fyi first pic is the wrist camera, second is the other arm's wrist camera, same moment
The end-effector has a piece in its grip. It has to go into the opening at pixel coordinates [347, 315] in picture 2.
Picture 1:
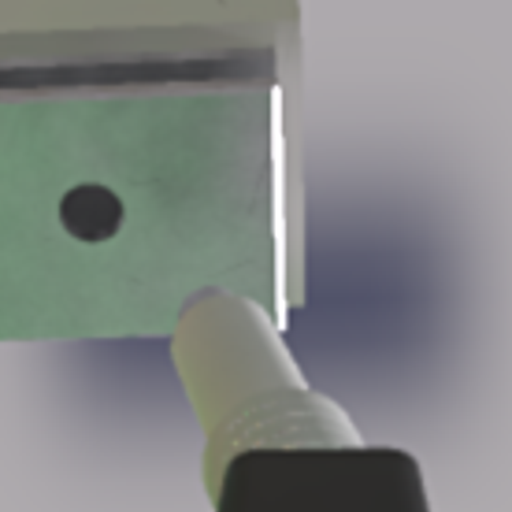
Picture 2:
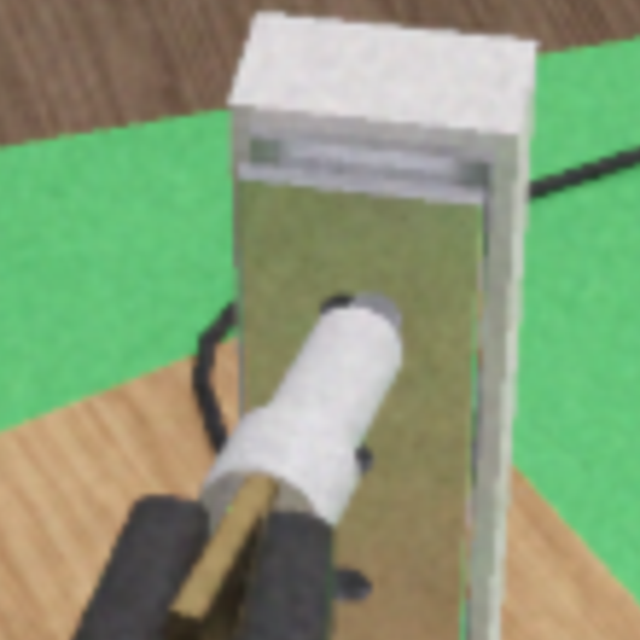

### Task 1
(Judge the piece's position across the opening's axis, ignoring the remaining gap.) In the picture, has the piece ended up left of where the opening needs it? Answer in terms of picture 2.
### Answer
No
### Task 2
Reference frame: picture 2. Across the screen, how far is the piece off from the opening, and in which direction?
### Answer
3 mm to the right
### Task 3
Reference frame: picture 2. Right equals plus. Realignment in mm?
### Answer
-3 mm
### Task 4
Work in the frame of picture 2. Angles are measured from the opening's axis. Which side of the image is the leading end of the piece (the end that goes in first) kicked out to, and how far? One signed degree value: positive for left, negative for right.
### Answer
-9°
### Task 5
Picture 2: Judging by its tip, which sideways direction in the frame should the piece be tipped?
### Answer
Left
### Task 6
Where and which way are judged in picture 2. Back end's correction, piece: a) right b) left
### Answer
a
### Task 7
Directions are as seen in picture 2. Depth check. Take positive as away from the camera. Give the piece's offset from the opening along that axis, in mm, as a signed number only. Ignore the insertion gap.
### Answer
-11
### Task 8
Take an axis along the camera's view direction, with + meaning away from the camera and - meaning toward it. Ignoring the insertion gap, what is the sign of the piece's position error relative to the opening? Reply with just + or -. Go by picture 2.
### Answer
-
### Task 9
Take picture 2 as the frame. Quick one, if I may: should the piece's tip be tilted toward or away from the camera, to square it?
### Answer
Toward
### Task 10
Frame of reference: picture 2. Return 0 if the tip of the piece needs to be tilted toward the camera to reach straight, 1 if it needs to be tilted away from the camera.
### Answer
0
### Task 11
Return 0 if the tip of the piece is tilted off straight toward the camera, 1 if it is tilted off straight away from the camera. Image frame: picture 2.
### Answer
1
